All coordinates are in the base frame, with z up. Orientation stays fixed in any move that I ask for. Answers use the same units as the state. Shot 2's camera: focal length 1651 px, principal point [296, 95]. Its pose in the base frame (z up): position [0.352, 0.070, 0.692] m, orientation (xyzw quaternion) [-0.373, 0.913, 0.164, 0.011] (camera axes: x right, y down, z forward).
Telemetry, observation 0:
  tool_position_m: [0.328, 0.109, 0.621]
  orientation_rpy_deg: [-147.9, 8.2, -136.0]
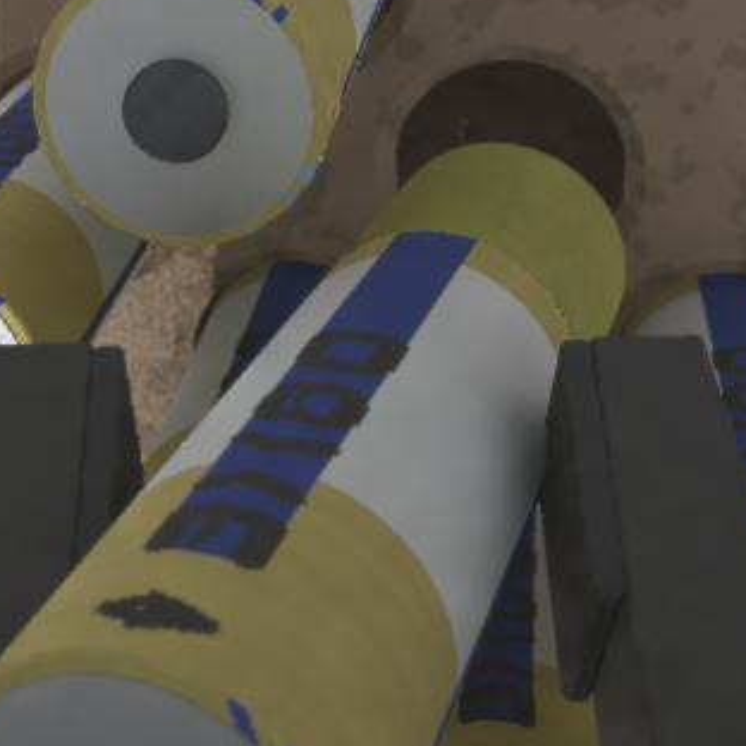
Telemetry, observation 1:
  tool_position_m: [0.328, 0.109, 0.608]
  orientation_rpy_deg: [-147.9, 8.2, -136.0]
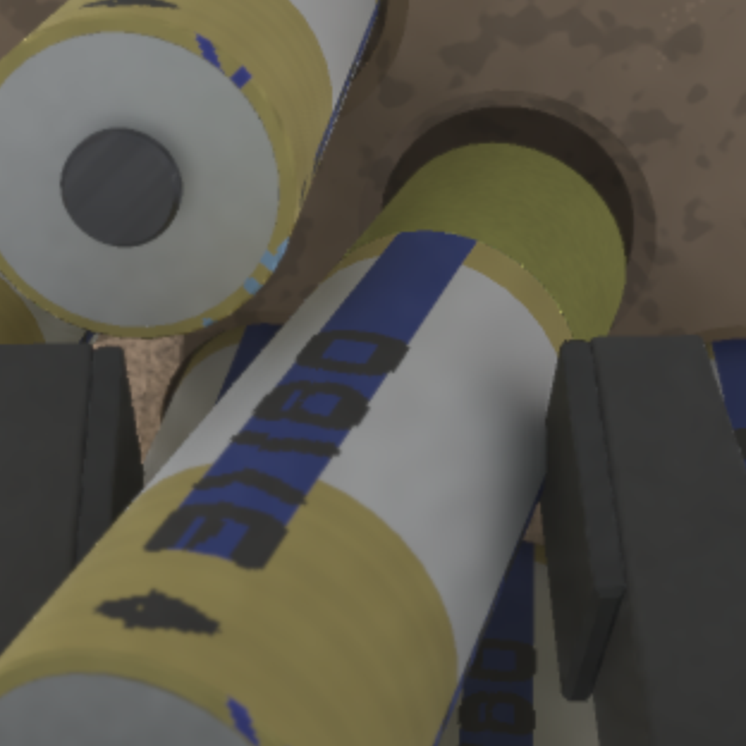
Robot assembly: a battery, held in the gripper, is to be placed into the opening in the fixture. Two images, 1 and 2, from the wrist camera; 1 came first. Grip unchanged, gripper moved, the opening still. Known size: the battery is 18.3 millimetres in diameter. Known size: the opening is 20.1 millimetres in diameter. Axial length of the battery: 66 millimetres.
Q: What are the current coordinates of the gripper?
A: [0.328, 0.109, 0.608]
